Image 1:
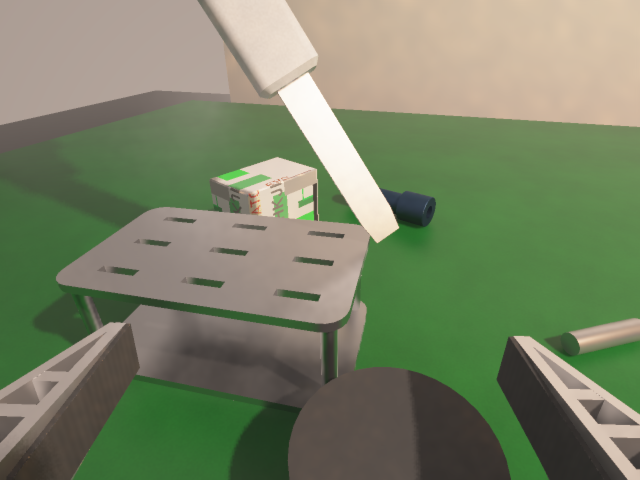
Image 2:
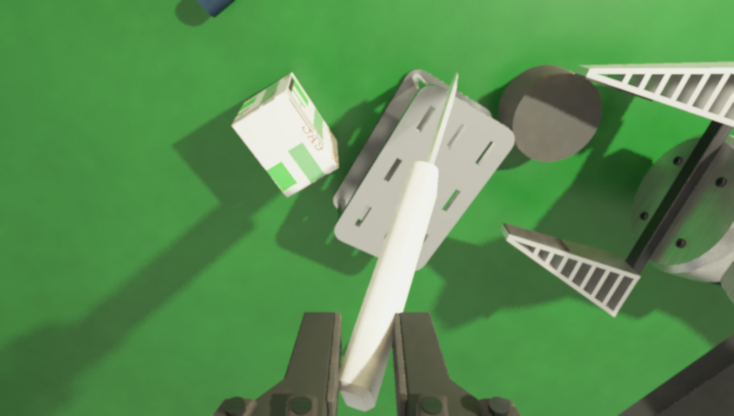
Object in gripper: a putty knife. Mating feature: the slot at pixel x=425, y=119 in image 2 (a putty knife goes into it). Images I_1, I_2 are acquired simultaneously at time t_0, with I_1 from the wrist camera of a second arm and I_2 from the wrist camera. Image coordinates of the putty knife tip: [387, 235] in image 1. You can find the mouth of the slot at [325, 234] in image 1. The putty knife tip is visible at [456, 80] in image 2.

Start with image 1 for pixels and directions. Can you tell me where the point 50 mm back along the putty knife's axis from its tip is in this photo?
[307, 107]

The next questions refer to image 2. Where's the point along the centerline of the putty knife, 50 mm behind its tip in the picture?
[430, 160]

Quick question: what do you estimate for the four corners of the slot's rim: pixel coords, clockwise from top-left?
[430, 105], [436, 108], [420, 132], [415, 129]

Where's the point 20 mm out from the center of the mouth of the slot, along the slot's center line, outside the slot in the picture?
[434, 132]

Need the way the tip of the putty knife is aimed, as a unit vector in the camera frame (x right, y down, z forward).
[0.31, -0.78, 0.54]

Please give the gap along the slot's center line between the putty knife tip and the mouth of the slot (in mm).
3 mm

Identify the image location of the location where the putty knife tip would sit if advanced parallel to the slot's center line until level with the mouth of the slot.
[454, 79]

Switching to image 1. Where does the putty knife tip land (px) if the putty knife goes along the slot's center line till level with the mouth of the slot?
[387, 242]

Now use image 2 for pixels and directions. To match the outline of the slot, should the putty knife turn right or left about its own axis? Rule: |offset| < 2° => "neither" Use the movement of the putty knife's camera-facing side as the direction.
right

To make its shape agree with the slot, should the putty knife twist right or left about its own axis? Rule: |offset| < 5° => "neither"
right

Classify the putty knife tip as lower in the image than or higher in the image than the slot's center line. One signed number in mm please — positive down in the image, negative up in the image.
-19

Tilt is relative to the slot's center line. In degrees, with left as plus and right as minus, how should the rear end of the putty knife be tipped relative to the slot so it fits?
-22°

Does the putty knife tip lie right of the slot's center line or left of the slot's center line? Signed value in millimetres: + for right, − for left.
12

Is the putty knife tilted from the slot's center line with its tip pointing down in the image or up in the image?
up

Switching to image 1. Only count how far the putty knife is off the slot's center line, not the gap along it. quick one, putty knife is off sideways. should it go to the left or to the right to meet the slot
to the left
